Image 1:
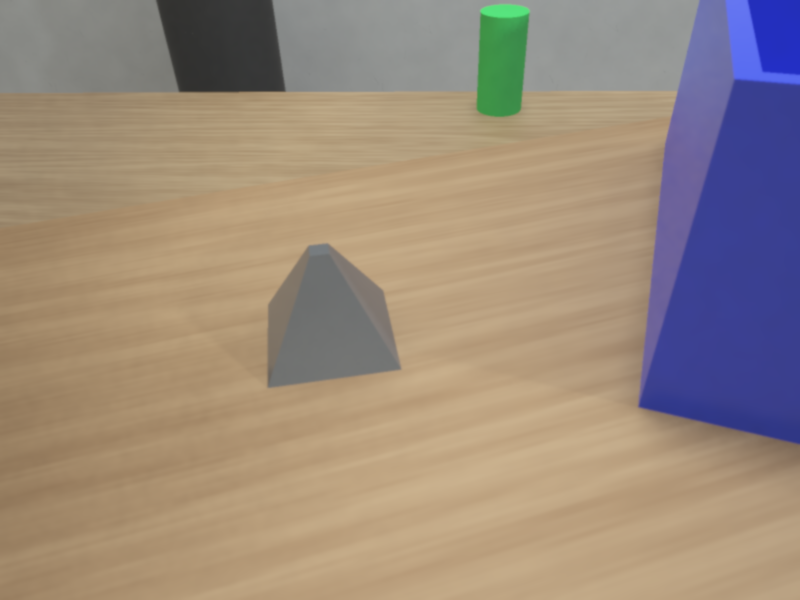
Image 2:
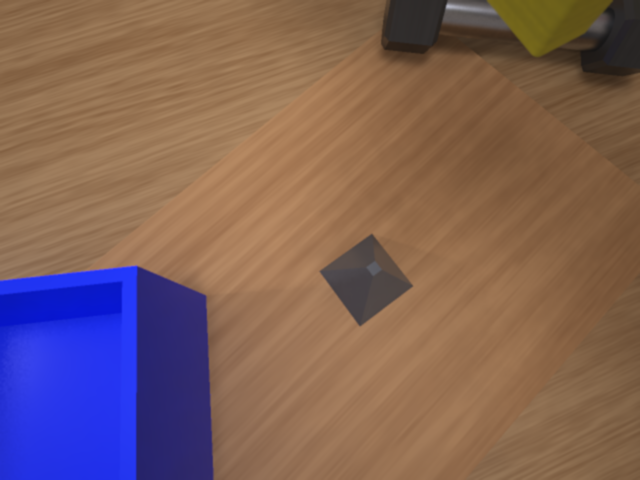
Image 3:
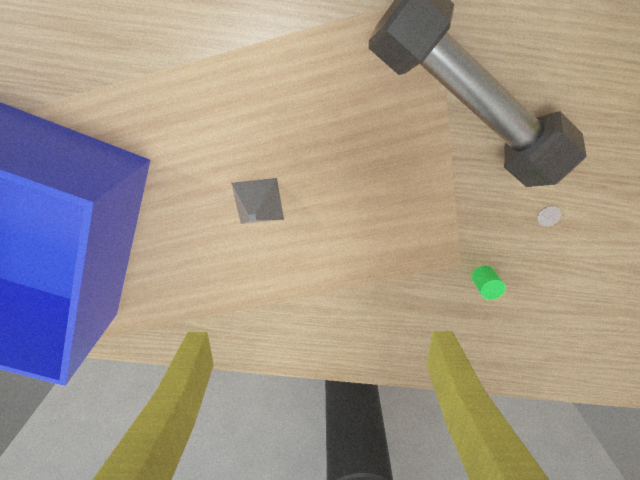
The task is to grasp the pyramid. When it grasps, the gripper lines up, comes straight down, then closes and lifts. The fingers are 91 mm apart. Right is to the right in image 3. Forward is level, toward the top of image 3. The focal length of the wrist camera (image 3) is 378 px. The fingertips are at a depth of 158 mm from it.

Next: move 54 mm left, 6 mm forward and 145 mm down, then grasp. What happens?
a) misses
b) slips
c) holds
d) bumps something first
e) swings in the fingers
a
